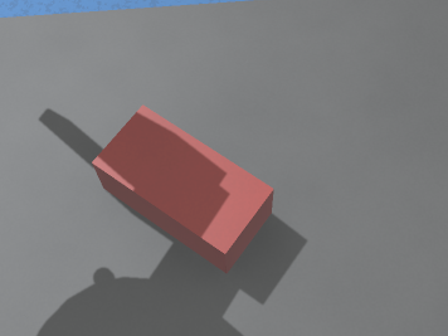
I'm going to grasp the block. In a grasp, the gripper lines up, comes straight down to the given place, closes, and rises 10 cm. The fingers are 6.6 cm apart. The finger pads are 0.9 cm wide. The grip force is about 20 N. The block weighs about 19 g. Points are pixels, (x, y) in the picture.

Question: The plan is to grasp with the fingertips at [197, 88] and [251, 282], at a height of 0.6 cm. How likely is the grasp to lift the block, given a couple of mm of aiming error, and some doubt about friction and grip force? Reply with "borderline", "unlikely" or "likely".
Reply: borderline
